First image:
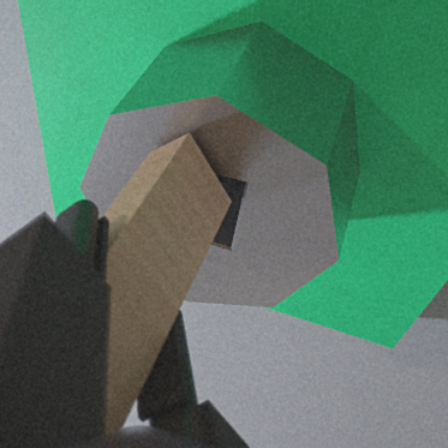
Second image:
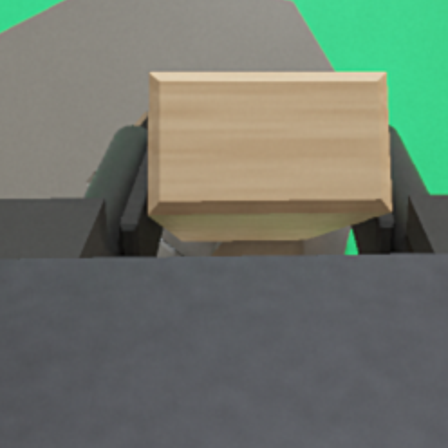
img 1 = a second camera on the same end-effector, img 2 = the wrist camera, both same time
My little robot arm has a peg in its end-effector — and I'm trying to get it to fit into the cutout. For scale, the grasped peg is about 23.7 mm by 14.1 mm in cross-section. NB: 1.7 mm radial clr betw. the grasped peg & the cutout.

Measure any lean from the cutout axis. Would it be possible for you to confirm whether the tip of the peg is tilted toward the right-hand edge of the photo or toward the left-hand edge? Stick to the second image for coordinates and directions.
It is tilted toward the left-hand edge.
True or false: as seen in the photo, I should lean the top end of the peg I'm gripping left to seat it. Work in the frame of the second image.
True
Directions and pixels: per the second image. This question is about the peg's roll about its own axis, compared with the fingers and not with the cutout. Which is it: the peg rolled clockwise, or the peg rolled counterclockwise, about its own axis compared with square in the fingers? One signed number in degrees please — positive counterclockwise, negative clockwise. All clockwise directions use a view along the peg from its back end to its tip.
0
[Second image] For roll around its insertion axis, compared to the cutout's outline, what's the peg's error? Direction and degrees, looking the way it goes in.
Counterclockwise 39°
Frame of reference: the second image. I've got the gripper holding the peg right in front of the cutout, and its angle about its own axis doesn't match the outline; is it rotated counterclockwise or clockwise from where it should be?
It's rotated 39° counterclockwise from where it should be.
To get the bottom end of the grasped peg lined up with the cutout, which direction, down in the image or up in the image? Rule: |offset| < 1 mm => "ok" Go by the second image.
Up
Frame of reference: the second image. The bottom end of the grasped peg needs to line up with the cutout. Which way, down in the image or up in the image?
Up
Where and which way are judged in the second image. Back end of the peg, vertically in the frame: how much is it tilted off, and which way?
3°, down
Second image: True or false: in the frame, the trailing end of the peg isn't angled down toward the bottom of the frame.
False
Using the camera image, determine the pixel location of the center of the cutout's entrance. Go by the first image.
(210, 211)
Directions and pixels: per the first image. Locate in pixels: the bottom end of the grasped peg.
(192, 174)
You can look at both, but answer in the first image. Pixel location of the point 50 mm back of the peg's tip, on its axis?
(122, 290)
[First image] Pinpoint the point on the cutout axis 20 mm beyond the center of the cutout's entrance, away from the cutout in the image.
(188, 255)
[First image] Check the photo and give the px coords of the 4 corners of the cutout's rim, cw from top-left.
(187, 168), (245, 183), (230, 248), (180, 234)
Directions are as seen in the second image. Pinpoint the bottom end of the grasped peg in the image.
(243, 204)
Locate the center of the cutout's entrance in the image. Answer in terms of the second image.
(171, 190)
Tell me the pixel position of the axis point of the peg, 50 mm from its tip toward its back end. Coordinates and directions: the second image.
(255, 176)
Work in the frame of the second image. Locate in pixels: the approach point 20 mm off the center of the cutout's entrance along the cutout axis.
(158, 173)
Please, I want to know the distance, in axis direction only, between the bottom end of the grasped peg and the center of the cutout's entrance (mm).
1.5 mm
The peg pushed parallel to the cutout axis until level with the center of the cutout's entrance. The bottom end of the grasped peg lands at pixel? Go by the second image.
(243, 205)
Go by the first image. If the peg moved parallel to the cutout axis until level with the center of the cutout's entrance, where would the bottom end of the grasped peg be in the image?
(193, 171)
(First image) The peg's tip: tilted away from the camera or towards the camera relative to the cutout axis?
Away
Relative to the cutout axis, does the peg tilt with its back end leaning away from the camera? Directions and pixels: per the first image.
No
